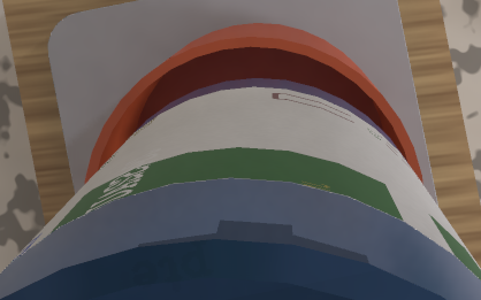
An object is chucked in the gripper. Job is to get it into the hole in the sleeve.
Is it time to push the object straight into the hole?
No. Move the object 2 mm left. Then slide it straight in.
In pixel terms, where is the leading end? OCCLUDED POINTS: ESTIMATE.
(259, 247)
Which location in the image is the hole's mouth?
(253, 208)
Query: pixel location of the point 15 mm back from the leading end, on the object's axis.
(257, 273)
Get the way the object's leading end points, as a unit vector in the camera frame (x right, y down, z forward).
[0.02, 0.02, 1.00]
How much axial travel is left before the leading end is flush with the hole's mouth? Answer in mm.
Hard to tell when looking along the axis: probably 10 to 31 mm. A look from the side would help.
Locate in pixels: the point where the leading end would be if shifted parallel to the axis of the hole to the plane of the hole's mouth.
(262, 215)
